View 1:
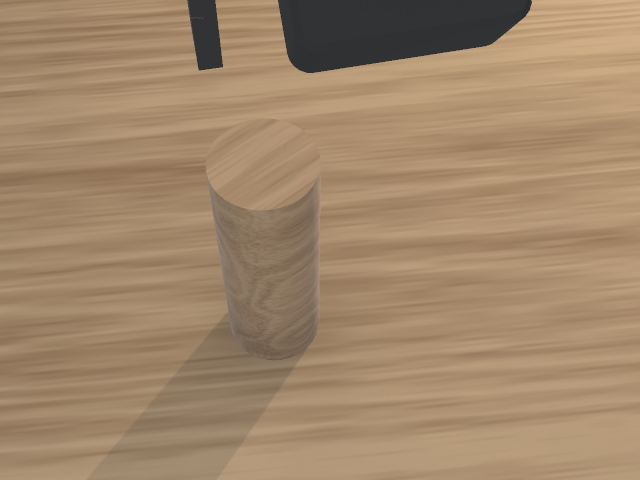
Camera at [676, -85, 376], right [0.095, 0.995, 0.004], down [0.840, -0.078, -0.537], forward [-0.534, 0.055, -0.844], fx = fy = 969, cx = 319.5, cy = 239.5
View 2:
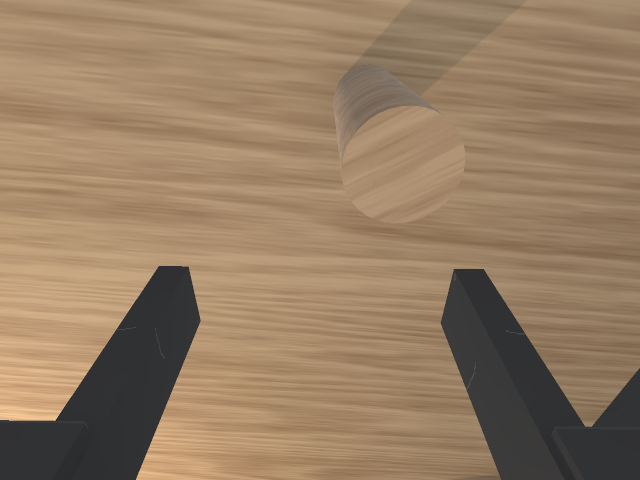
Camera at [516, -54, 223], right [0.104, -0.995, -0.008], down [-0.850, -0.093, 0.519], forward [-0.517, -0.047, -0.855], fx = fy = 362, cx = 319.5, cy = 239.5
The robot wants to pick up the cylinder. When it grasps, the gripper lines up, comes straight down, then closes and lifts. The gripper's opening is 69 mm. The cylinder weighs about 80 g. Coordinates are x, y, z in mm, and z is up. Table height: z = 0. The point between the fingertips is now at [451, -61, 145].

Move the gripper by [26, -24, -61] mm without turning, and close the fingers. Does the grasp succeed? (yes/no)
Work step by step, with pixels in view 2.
Open fingertips: [302, 144] and [480, 146]
Their height above the table: 84 mm
Way in: clear.
The fingers overlap it by 29 mm from their tips.
Width at the pads: 38 mm
Once gripped, the pads press on it head-on.
Weight: about 80 g
Center of mass: [379, 125], 1 mm horizontally from the middle of where it's gripped
The pads can hold that.
Answer: yes
